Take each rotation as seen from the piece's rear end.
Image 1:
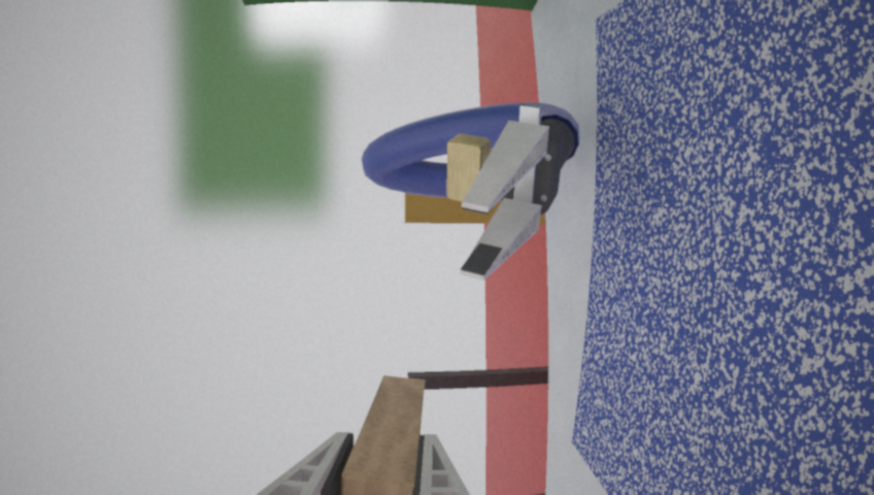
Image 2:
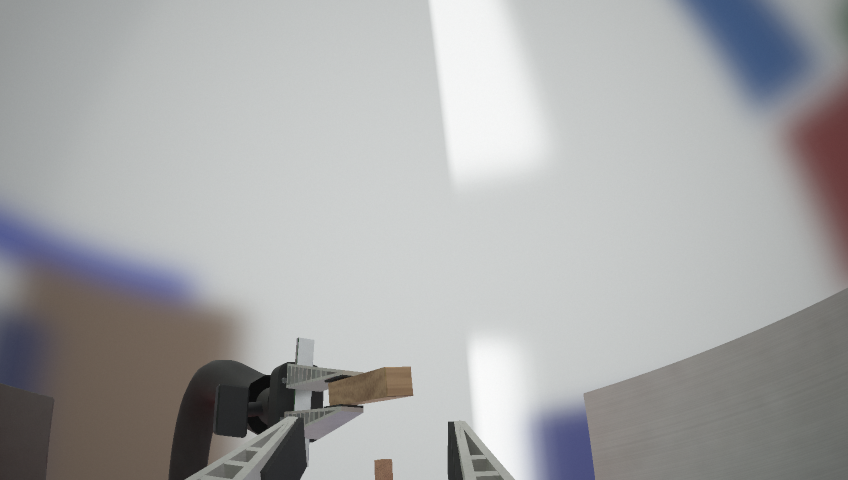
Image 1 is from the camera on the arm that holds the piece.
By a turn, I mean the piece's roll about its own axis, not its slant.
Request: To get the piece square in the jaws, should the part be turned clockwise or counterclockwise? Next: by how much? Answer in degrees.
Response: Counterclockwise, 6°

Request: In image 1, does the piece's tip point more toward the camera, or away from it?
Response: Away

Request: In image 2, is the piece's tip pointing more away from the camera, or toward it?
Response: Toward
